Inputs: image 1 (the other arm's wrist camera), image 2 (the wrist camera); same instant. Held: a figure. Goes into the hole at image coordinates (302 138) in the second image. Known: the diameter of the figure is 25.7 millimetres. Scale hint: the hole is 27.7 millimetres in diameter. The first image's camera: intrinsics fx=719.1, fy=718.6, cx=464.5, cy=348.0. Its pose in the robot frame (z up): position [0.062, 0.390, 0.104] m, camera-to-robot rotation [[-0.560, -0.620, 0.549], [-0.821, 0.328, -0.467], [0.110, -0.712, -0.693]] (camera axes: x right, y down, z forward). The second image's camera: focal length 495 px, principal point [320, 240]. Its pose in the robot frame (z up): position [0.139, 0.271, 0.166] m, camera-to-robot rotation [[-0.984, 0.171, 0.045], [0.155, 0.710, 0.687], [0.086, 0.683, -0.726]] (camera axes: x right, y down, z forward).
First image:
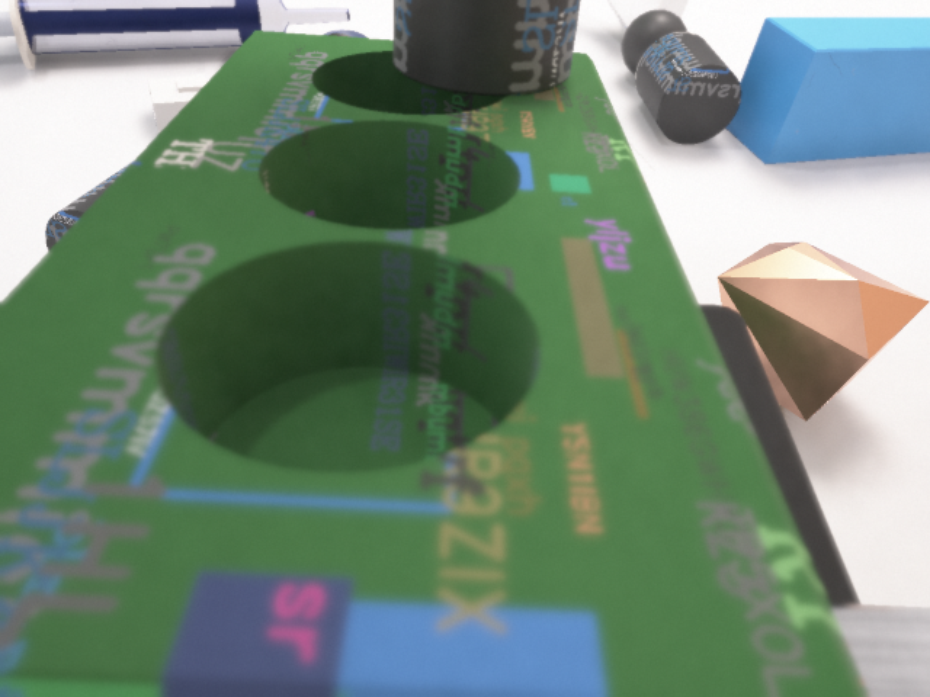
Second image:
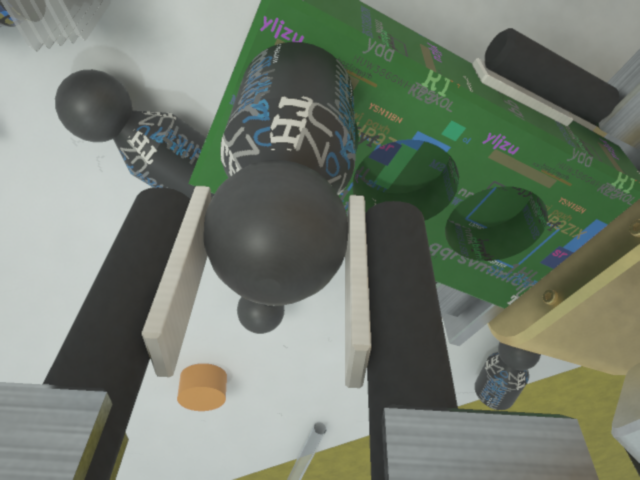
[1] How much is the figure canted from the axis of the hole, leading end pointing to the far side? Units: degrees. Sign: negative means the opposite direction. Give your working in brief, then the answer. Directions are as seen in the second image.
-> Leading end at [297, 97]
50 mm back along its center line: [274, 249]
If it were straight, that would be at [274, 249]
The difference has a component of 0.0 px to the near side
At about 4.61 px/mm, that's 0.0 / 4.61 = 0.0 mm
Its back end leans asin(0.0 / 50) = 0° that way
=> 0
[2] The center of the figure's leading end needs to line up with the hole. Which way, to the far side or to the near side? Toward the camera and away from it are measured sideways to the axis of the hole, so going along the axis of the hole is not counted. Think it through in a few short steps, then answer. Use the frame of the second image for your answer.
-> The second image: leading end at [297, 97], hole at [302, 138]
The first image: leading end at [481, 67], hole at [412, 79]
Let g be the gap along the axis, d the offset away from the second image's camera, and s the offset to the right in the second image
s ≈ -2.5 mm
In the second image it looks -9.1 mm out along the axis: 0.52 g + 0.85 d + 0.02 s = -9.1
In the first image it looks 2.1 mm out along the axis: 0.95 g - 0.07 d - 0.29 s = 2.1
Solving: g = 0.6 mm, d = -11.0 mm
=> far side
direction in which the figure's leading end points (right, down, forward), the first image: [-0.06, 0.79, 0.61]
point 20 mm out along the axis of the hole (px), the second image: [296, 188]
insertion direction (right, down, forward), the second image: [0.04, -0.68, 0.73]
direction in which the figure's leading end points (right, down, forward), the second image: [0.04, -0.68, 0.73]
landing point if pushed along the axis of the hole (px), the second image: [297, 96]
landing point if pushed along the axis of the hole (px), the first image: [481, 71]
